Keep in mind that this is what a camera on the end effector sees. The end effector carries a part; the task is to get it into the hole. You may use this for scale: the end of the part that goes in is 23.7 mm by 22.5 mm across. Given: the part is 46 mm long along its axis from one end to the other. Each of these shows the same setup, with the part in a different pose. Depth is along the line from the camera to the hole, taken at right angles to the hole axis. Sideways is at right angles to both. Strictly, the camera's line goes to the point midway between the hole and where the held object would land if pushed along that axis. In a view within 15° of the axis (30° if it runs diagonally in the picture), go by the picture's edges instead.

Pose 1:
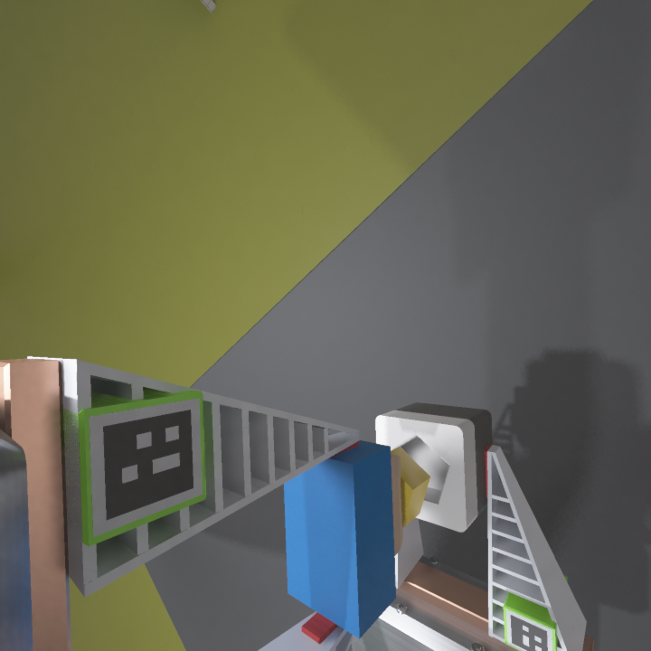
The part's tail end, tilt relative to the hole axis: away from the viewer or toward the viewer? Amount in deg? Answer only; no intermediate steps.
0.0°
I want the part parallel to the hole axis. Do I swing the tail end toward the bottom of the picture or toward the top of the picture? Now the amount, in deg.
0.0°
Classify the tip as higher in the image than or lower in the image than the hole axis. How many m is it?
0.0000 m
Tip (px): (402, 479)

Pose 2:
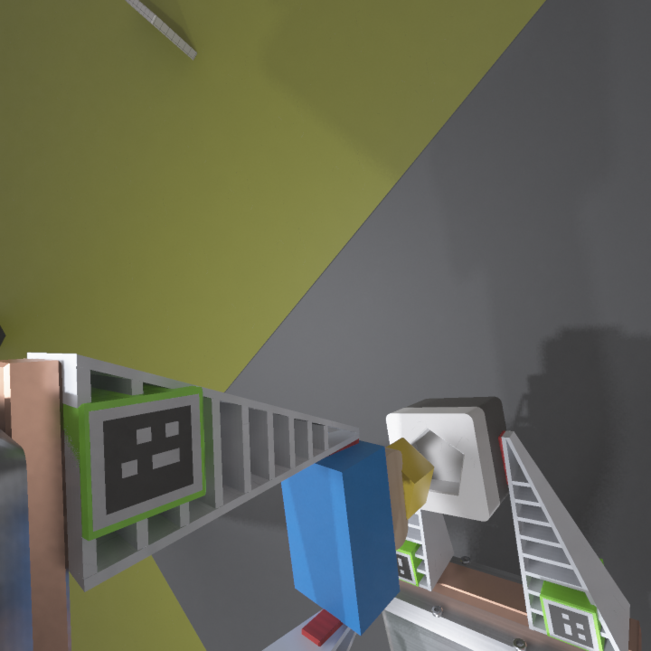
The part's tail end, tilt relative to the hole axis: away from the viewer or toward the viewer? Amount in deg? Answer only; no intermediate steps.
4.9° away
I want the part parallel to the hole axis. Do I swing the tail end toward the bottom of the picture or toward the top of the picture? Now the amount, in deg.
1.6° up
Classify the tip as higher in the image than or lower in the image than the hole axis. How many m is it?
0.0034 m higher
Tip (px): (407, 469)

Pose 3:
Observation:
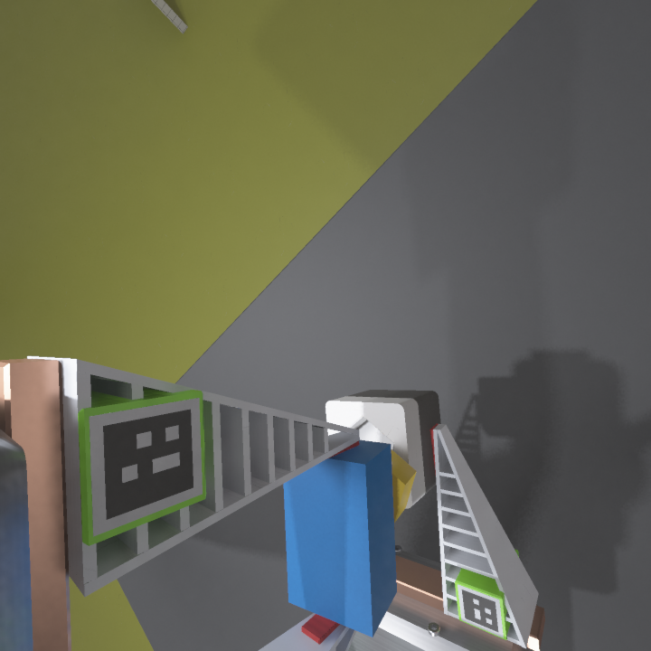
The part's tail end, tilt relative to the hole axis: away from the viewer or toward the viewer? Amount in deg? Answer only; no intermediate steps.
6.5° toward
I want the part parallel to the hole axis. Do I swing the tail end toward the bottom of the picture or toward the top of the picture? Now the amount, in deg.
4.9° up
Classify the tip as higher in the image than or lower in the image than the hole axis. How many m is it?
0.0117 m lower
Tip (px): (387, 475)

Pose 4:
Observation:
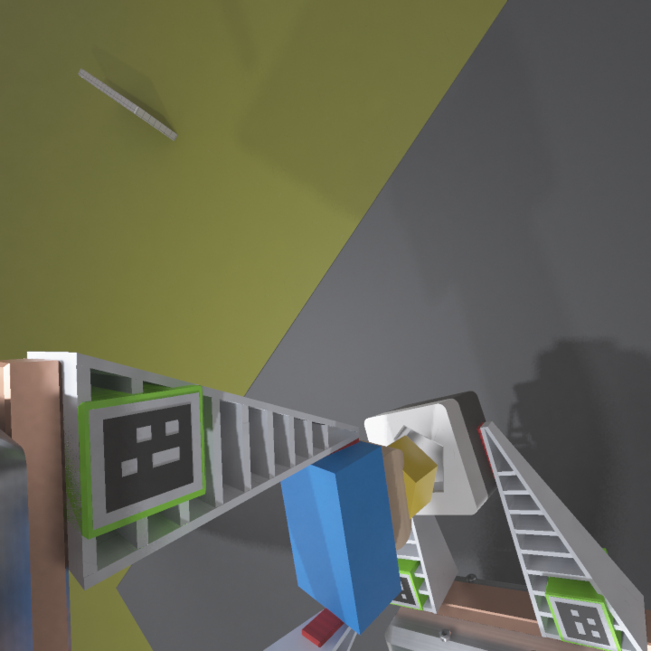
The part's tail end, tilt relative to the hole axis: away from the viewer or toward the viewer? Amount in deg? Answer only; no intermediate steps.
10.9° away
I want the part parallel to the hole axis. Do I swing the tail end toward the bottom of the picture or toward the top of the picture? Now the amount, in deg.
2.3° up
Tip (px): (411, 467)

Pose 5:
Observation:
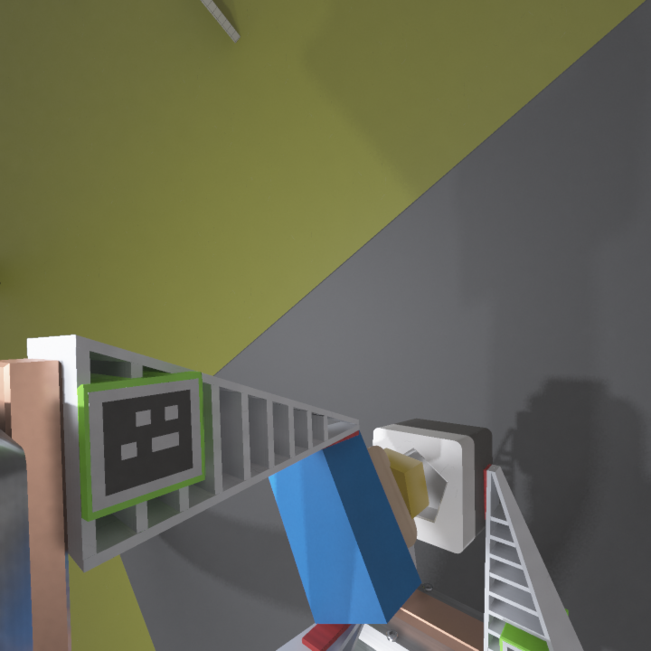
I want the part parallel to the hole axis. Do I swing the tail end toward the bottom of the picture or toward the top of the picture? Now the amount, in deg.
3.8° up
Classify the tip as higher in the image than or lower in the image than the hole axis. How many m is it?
0.0035 m higher
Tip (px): (402, 479)

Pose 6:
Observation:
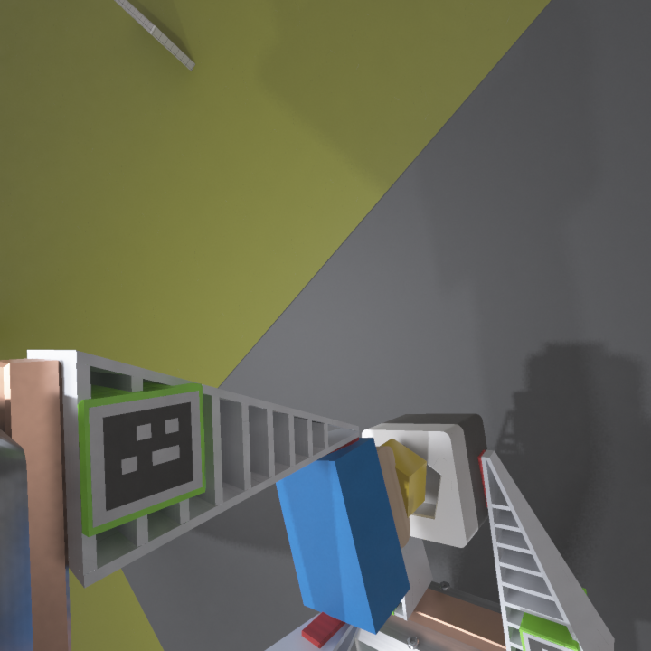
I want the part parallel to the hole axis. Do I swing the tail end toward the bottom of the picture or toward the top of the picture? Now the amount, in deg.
4.4° up
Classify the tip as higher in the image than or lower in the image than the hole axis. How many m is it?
0.0051 m higher
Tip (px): (401, 470)

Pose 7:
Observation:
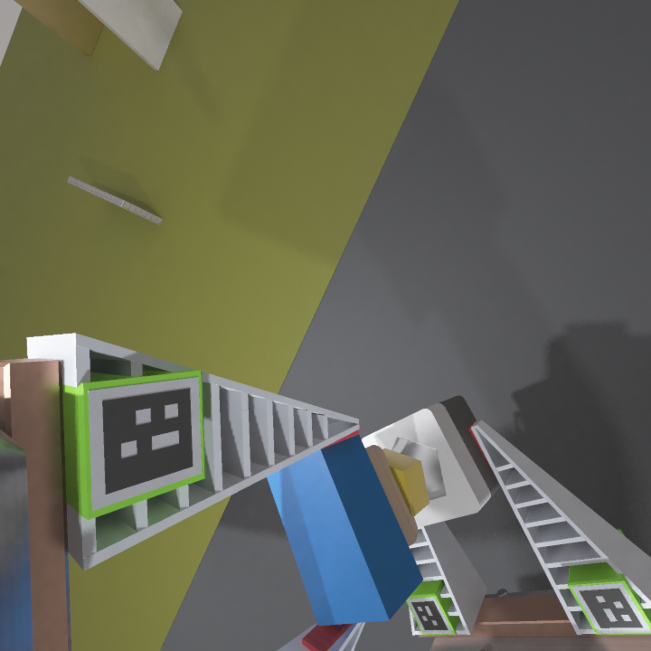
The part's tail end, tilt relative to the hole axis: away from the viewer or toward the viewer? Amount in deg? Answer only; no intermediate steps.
0.4° toward
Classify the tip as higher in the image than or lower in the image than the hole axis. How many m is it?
0.0001 m lower
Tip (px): (401, 479)

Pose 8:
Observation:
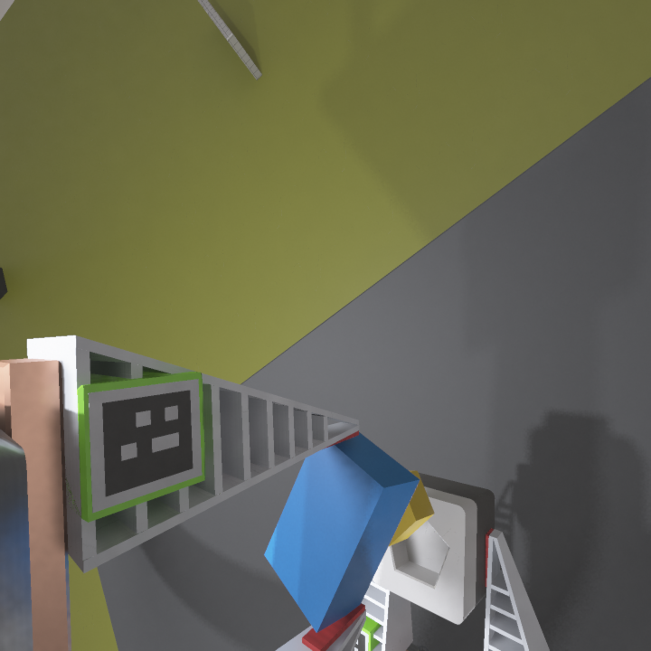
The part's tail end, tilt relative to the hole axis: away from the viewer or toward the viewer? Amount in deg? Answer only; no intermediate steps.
0.2° away
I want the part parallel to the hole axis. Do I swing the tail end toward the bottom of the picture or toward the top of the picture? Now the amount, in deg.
2.4° down
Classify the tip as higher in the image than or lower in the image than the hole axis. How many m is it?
0.0153 m higher
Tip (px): (404, 499)
